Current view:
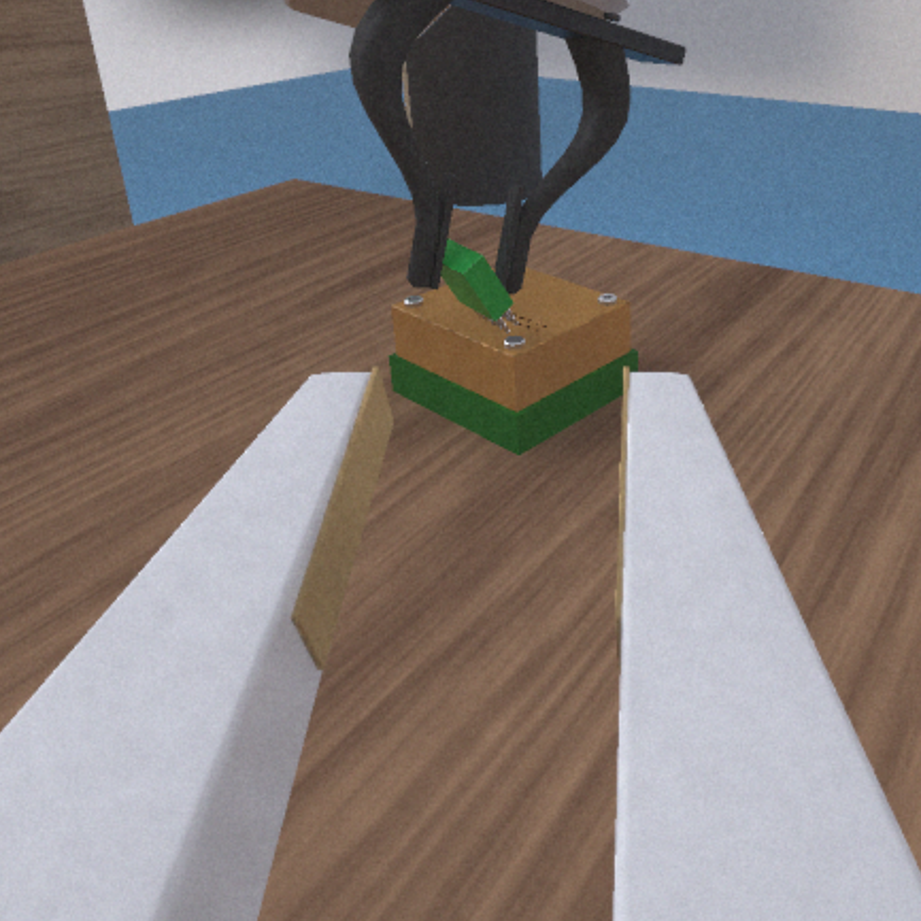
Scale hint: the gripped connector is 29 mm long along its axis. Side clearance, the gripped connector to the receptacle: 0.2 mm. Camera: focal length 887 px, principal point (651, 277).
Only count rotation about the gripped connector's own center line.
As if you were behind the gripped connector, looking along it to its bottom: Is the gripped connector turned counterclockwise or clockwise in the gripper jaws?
Counterclockwise
